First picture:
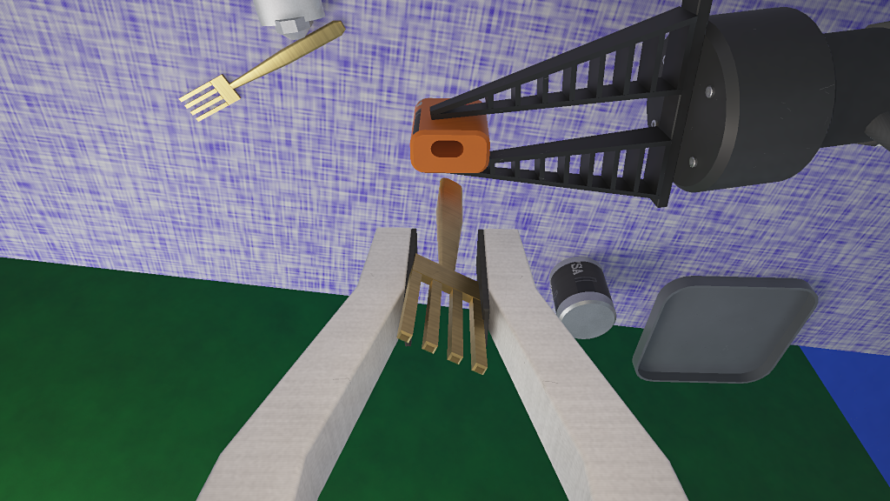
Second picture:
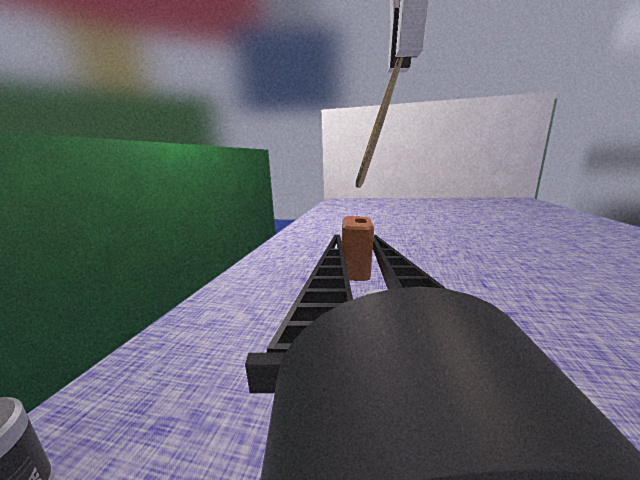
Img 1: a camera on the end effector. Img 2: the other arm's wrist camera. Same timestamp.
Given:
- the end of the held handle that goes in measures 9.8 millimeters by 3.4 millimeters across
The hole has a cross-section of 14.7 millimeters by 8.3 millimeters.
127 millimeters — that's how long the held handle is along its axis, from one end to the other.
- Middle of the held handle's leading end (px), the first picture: (451, 182)
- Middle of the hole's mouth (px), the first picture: (447, 149)
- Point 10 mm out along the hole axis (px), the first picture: (447, 159)
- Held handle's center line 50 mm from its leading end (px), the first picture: (449, 222)
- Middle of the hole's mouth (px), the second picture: (360, 220)
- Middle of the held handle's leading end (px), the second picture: (357, 187)
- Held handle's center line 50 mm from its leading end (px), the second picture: (383, 110)
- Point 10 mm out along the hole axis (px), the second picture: (361, 206)
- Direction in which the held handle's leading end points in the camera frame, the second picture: [-0.28, 0.91, 0.29]
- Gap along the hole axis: 23.5 mm
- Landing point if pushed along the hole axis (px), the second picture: (356, 221)
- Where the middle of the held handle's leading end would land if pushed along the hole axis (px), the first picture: (451, 156)

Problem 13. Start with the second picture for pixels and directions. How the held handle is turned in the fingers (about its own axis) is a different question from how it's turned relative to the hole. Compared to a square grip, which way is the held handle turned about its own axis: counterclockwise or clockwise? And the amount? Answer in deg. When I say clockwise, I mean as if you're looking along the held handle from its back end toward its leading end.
Clockwise, 26°

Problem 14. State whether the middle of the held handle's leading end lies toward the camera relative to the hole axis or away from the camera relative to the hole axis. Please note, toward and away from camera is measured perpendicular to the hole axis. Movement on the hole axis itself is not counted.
Toward

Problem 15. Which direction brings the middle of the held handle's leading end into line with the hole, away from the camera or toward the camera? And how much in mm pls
Away, 2.1 mm

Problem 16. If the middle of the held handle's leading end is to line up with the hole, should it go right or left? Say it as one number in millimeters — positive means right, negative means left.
+3.3

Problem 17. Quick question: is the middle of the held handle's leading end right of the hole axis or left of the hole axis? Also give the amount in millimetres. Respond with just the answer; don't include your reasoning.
Left, 3.3 mm

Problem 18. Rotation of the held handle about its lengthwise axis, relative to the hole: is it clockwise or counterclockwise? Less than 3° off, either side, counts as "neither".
Clockwise

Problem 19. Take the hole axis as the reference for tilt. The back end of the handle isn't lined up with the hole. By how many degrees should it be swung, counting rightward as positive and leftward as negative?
-15°

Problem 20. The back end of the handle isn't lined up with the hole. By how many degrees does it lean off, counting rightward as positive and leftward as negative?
+15°

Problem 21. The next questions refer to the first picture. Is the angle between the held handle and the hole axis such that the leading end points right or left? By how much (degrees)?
Right, 1°

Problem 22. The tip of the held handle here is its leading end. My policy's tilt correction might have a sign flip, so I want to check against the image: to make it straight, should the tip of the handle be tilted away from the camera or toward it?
The tip should be tilted toward the camera.

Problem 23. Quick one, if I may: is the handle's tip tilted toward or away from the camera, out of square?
Away
